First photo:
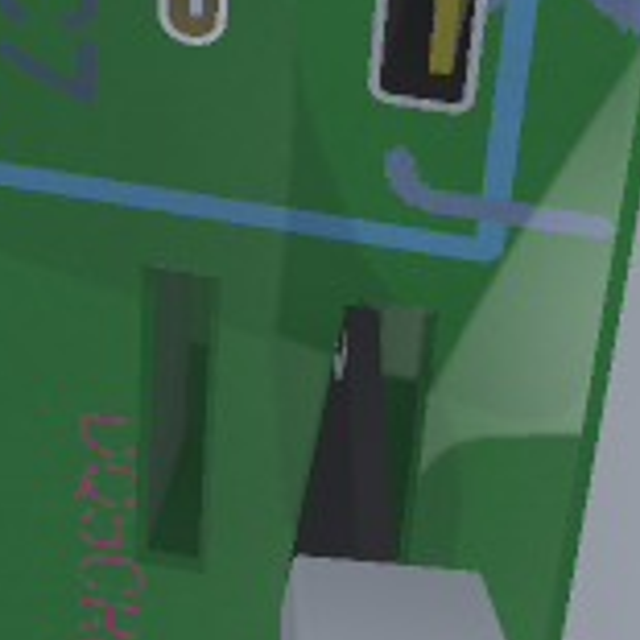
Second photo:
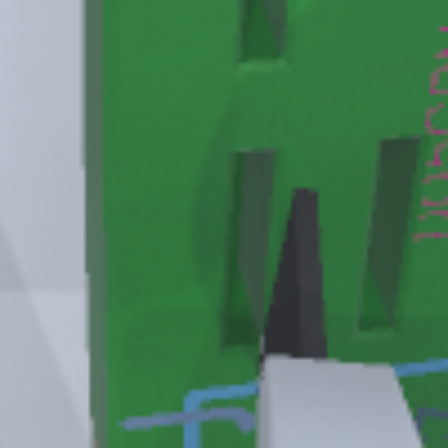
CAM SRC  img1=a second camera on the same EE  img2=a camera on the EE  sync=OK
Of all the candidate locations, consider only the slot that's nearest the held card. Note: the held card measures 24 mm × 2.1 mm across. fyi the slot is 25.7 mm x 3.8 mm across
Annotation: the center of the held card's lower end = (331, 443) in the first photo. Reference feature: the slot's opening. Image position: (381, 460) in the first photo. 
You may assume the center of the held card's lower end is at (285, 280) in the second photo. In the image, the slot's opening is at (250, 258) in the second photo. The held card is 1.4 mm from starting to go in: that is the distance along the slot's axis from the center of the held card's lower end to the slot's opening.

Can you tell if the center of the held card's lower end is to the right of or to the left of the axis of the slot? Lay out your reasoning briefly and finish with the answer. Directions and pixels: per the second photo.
Leading end at (285, 280), slot at (250, 258)
Gap along the axis ≈ 1.4 mm
Pushed straight in, it lands at (282, 270)
Its miss has a component of 26.7 px to the right
Scale that way ≈ 10.22 px/mm
Offset = 26.7 / 10.22 = 2.6 mm
Answer: right
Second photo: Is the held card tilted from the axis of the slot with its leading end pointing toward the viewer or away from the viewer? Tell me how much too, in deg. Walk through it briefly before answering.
If it were straight, the held card would be seen about 46° from end-on
It's seen about 43° from end-on
Its back end leans 46 - 43 = 3° toward the viewer, so its leading end points away from the viewer
Answer: away, 3°
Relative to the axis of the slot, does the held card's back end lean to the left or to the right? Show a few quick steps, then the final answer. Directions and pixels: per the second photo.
Leading end at (285, 280)
10 mm back along its center line: (288, 353)
If it were straight, that would be at (309, 352)
The difference has a component of 20.3 px to the left
At about 10.72 px/mm, that's 20.3 / 10.72 = 1.9 mm
Its back end leans asin(1.9 / 10) = 11° that way, so its leading end points to the right
Answer: left
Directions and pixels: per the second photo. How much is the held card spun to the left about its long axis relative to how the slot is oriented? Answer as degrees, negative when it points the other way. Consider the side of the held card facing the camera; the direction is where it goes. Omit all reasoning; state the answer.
-6
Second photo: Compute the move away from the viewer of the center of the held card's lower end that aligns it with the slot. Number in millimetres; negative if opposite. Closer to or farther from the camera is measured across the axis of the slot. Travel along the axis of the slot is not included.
-2.9
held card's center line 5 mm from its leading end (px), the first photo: (333, 496)
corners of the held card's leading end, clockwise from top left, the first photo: (345, 303), (378, 307), (317, 570), (287, 568)
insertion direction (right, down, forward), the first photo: [0.14, -0.55, 0.82]
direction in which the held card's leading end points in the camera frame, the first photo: [-0.06, -0.57, 0.82]
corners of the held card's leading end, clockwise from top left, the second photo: (294, 186), (316, 188), (277, 365), (256, 363)
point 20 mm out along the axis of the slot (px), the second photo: (296, 409)
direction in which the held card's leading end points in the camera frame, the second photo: [-0.06, -0.57, 0.82]
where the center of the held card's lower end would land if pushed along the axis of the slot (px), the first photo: (334, 428)
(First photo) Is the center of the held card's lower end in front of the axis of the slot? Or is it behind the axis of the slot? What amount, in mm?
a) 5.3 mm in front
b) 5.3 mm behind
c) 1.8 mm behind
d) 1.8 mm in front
d
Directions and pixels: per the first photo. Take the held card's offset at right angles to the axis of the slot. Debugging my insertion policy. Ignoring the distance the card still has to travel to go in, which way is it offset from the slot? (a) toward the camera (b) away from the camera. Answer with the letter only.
a
